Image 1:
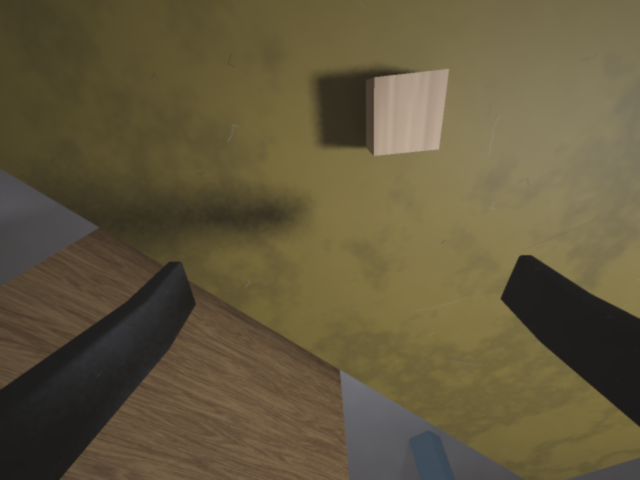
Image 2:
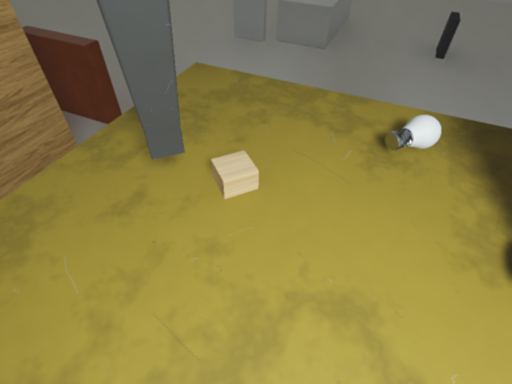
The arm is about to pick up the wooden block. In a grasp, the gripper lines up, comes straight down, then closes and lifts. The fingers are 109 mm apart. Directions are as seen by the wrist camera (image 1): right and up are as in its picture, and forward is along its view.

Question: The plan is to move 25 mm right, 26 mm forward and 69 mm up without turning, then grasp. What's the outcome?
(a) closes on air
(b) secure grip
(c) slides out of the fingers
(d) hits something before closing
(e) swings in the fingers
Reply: b

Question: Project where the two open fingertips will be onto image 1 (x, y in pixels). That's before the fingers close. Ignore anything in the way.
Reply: (276, 117) and (522, 113)

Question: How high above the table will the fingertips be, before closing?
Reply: 8 mm

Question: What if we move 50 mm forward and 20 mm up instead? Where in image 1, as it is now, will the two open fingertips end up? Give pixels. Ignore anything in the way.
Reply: (237, 230) and (439, 226)
